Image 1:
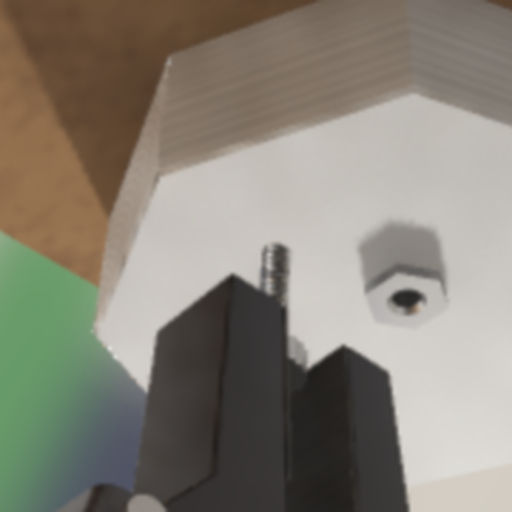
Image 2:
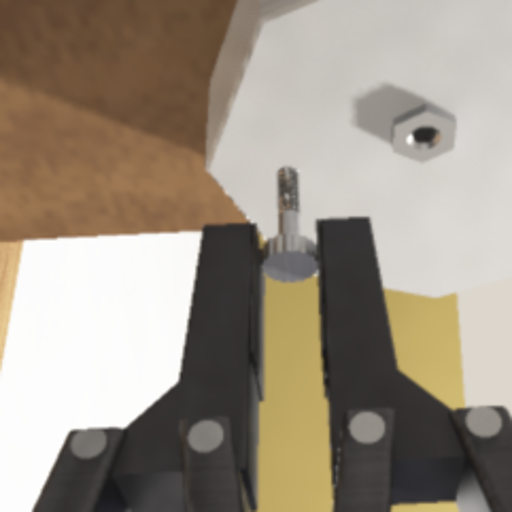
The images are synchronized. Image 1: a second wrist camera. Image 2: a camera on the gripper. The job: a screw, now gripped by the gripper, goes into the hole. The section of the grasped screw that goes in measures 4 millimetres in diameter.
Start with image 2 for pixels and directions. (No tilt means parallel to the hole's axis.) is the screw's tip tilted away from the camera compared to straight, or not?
no
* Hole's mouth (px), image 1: [406, 302]
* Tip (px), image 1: [276, 251]
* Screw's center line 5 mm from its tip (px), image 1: [275, 280]
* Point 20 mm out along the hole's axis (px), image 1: [414, 411]
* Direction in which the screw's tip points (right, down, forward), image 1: [0.02, -0.82, 0.57]
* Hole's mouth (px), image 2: [424, 138]
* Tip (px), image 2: [288, 172]
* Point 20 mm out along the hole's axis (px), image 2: [437, 222]
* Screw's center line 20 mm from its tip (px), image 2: [290, 265]
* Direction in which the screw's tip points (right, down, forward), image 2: [-0.05, -0.84, 0.55]
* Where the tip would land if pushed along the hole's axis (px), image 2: [287, 150]
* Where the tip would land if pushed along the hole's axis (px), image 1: [277, 222]
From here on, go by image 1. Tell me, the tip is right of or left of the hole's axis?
Left
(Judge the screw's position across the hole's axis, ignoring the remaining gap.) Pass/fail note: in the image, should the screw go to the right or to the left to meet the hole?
To the right
